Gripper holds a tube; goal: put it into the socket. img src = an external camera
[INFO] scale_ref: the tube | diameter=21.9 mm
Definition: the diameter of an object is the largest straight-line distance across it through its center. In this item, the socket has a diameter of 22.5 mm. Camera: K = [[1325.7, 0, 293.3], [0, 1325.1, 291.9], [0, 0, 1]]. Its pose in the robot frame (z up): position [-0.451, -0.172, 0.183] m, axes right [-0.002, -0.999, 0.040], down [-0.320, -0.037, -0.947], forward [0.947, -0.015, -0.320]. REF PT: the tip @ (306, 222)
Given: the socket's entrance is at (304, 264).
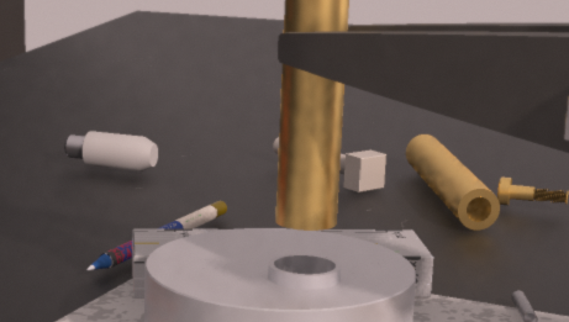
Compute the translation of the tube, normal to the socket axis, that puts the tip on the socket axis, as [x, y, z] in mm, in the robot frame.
[0.1, -0.2, 0.0]

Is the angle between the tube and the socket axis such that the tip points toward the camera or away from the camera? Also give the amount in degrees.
Toward, 0.2°

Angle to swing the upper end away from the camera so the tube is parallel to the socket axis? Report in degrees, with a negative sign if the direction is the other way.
-0.2

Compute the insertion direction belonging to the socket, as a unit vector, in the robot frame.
[0.00, 0.00, -1.00]

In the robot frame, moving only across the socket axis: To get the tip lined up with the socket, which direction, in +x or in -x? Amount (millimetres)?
+x, 0.1 mm

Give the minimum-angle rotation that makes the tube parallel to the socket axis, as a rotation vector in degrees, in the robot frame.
[0, 0, 0]

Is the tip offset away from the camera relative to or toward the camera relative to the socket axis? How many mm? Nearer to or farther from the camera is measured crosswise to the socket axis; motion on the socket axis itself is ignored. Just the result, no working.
Toward, 0.1 mm
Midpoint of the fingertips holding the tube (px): (303, 43)
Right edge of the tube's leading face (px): (336, 223)
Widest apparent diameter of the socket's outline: 62 px
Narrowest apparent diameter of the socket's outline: 19 px
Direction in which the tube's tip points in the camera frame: [-0.04, 0.95, 0.32]
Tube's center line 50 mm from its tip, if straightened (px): (312, 82)
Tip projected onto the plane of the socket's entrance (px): (304, 264)
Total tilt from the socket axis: 0.3°
